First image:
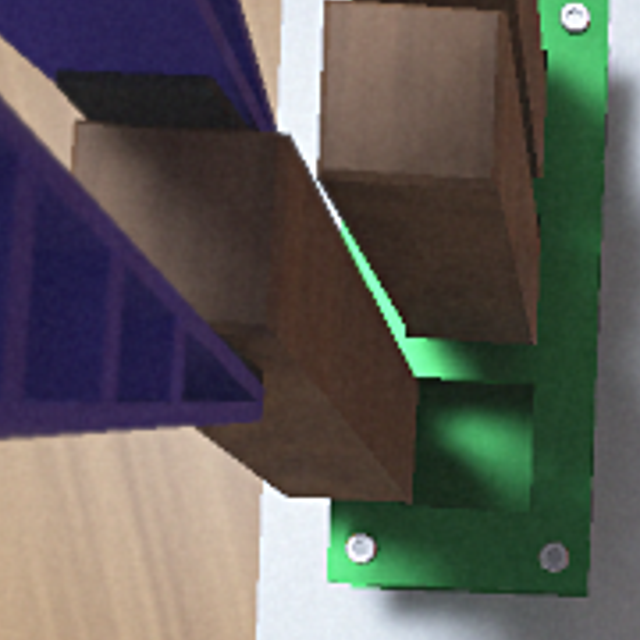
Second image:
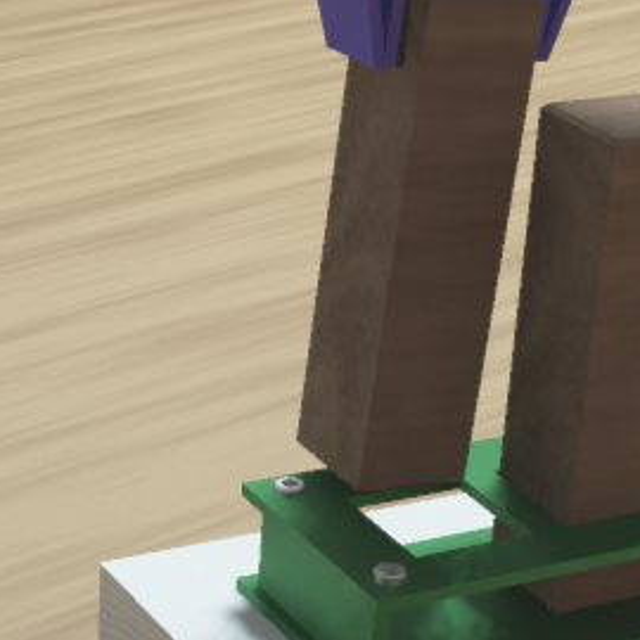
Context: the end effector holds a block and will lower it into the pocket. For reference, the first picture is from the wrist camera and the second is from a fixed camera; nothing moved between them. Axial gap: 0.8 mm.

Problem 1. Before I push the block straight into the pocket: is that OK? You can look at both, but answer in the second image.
Not yet. Tilt the block's back end 3 degrees left and 2 degrees to the near side, pivoting on its lower end. Shift the block 10 mm right and 15 mm to the near side. Then guide it straight in.
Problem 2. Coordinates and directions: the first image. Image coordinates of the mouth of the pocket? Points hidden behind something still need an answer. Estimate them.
(466, 444)
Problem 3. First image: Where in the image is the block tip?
(353, 440)
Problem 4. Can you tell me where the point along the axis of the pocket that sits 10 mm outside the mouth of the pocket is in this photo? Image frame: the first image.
(459, 432)
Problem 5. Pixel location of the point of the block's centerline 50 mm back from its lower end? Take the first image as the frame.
(262, 331)
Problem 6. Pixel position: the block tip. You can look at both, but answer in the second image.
(379, 464)
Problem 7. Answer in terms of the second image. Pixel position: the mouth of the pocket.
(439, 515)
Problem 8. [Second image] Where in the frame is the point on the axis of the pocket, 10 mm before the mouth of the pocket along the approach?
(445, 457)
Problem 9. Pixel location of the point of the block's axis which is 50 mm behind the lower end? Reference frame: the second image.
(424, 164)
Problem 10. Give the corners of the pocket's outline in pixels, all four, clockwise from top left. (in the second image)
(346, 498), (460, 477), (533, 533), (416, 556)
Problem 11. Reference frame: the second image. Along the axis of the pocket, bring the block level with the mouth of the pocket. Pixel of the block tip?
(378, 469)
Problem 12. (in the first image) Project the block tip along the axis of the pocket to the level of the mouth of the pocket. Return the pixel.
(354, 440)
